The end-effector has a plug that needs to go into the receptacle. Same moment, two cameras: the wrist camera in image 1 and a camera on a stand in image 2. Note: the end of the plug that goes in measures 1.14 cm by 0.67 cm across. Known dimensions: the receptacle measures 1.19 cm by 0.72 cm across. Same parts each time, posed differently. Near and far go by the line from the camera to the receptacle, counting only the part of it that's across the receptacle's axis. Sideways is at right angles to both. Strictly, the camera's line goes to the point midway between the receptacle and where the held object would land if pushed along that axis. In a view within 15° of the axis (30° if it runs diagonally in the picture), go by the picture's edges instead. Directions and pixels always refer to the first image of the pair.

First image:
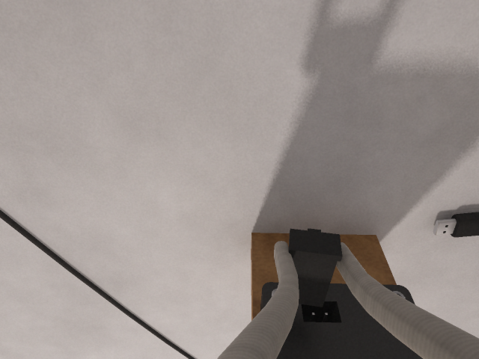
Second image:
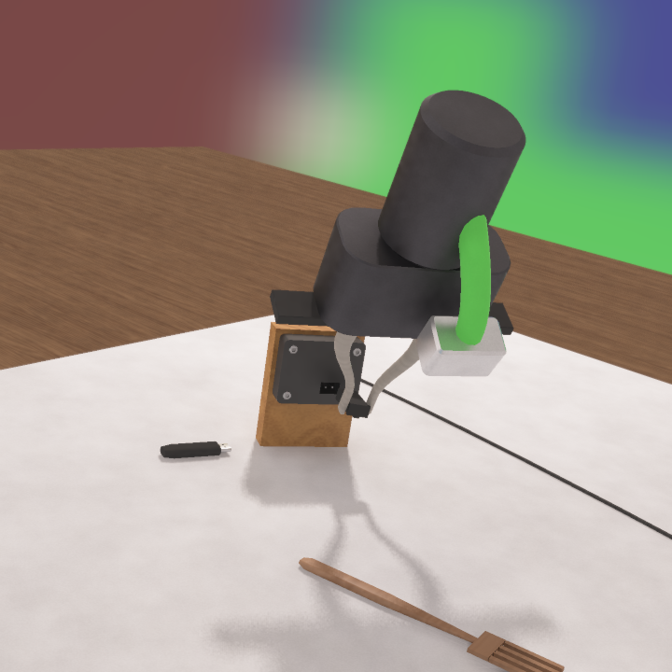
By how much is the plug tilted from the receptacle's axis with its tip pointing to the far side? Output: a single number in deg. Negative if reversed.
0
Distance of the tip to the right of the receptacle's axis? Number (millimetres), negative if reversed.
-6
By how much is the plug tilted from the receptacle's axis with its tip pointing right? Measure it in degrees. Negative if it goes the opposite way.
0
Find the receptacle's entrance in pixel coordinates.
[320, 311]

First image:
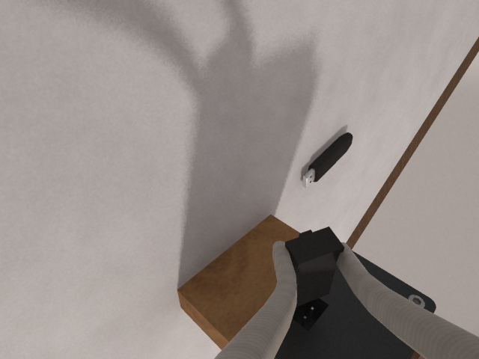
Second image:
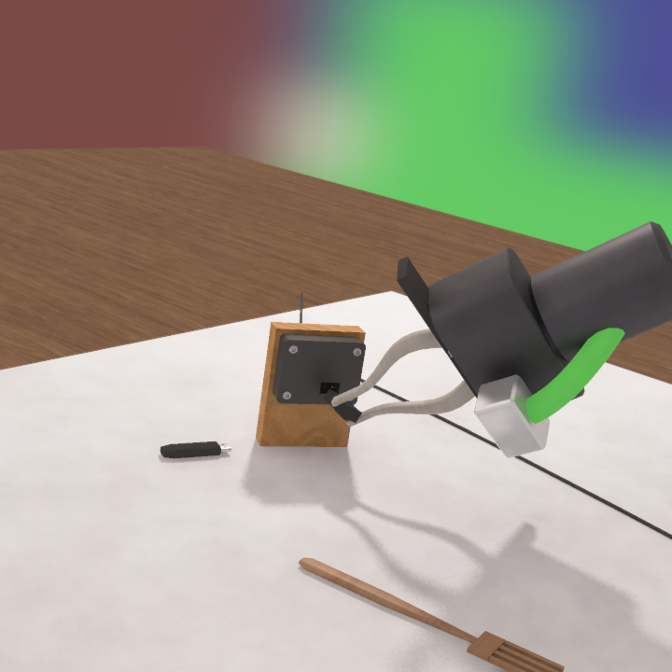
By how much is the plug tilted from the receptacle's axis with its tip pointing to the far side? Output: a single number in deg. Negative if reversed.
6
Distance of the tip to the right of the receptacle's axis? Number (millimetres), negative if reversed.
-2
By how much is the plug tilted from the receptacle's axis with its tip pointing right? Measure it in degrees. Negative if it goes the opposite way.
2
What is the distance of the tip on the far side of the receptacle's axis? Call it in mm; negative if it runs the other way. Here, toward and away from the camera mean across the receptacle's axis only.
1
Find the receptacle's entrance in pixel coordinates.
[309, 310]
